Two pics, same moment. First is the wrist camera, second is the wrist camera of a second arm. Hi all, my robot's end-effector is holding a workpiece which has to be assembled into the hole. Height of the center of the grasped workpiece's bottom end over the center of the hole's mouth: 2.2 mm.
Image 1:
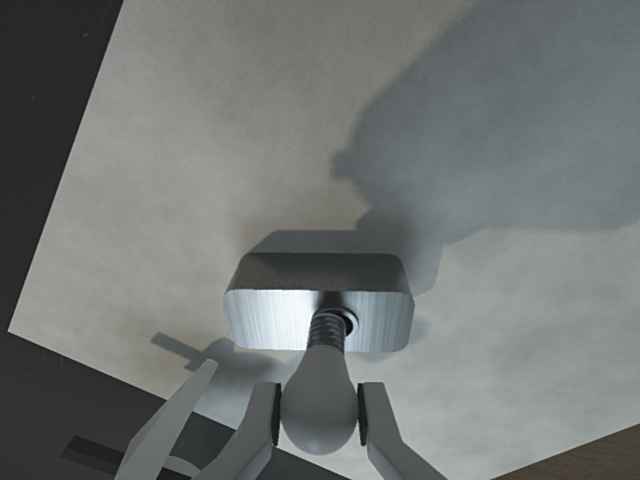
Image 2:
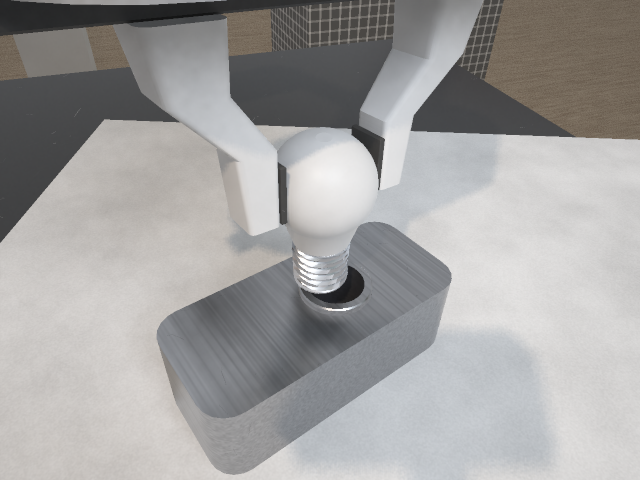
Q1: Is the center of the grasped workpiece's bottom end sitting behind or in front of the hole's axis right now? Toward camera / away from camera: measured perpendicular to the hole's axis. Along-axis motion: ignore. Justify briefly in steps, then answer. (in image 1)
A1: Image 1: leading end at (328, 324), hole at (334, 326)
Image 2: leading end at (320, 273), hole at (335, 282)
Let g be the gap along the axis, d the offset away from image 1's camera, and s the offset to the right in image 1
s ≈ -3.1 mm
In image 1 it looks -1.0 mm out along the axis: 0.75 g + 0.66 d + 0.01 s = -1.0
In image 2 it looks 2.3 mm out along the axis: 0.71 g - 0.54 d + 0.45 s = 2.3
Solving: g = 2.2 mm, d = -4.0 mm
=> In front

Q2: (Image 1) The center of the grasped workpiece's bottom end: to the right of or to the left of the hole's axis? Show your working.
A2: Leading end at (328, 324), hole at (334, 326)
Gap along the axis ≈ 2.2 mm
Pushed straight in, it lands at (328, 320)
Its miss has a component of 6.6 px to the left
Scale that way ≈ 2.14 px/mm
Offset = 6.6 / 2.14 = 3.1 mm
=> Left

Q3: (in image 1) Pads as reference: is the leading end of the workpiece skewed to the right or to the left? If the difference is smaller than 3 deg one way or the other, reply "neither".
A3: Right

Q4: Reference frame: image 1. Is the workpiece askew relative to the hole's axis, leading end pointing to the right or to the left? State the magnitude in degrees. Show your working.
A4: Leading end at (328, 324)
30 mm back along its center line: (320, 391)
If it were straight, that would be at (326, 387)
The difference has a component of 5.1 px to the left
At about 2.69 px/mm, that's 5.1 / 2.69 = 1.9 mm
Its rear end leans asin(1.9 / 30) = 4° that way, so its leading end points to the right
=> Right, 4 deg

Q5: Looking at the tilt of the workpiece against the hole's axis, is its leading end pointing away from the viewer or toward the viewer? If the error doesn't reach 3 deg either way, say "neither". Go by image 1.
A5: Toward

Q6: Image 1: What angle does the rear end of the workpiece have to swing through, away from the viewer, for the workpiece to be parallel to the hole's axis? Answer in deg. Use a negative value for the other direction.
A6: -5
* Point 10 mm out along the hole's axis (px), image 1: (334, 344)
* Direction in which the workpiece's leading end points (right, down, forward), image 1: [0.11, -0.55, 0.83]
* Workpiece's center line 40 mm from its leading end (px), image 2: (323, 168)
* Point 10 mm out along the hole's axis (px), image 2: (337, 258)
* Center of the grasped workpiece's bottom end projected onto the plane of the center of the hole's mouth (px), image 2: (319, 278)
